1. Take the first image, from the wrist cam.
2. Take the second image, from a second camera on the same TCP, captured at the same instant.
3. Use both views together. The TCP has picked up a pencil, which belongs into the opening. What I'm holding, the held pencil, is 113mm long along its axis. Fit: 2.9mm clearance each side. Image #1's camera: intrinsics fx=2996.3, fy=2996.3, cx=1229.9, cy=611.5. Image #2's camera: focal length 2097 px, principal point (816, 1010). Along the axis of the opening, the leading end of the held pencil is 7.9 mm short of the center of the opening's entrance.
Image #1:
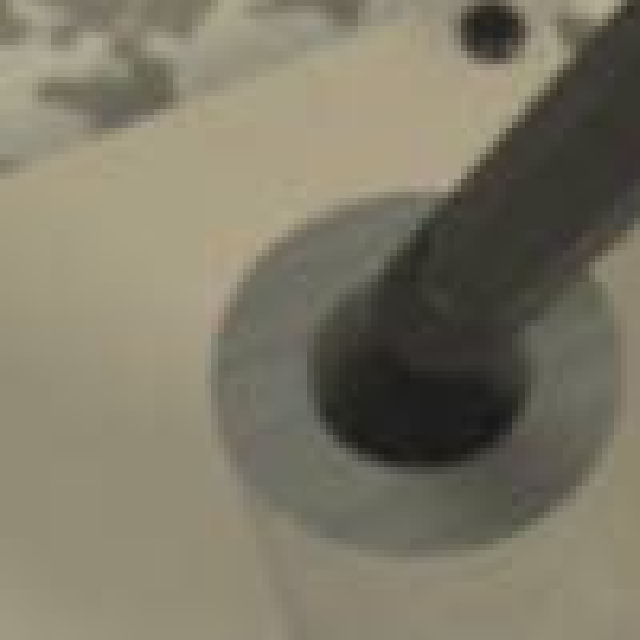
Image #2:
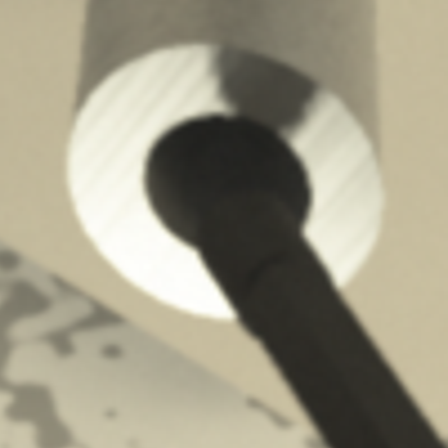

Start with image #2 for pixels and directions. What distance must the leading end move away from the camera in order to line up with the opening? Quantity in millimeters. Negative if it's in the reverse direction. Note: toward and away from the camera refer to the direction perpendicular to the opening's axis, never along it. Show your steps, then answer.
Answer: Image #2: leading end at (241, 232), opening at (228, 189)
Image #1: leading end at (437, 313), opening at (420, 370)
Let g be the gap along the axis, d the offset away from image #2's camera, and s the offset to the right in image #2
s ≈ 1.2 mm
In image #2 it looks 3.4 mm out along the axis: 0.55 g + 0.84 d = 3.4
In image #1 it looks 3.5 mm out along the axis: 0.43 g - 0.69 d - 0.58 s = 3.5
Solving: g = 7.9 mm, d = -1.1 mm
Answer: +1.1

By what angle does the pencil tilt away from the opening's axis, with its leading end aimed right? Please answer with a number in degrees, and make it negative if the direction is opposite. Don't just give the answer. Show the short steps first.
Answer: Leading end at (241, 232)
20 mm back along its center line: (330, 364)
If it were straight, that would be at (237, 378)
The difference has a component of 92.2 px right
At about 12.61 px/mm, that's 92.2 / 12.61 = 7.3 mm
Its tail end leans asin(7.3 / 20) = 21° that way, so its leading end points left
Answer: -21
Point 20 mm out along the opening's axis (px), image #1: (396, 229)
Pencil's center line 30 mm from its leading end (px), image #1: (592, 157)
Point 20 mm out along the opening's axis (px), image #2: (223, 328)
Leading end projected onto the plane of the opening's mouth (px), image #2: (243, 180)
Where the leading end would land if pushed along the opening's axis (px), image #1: (445, 365)
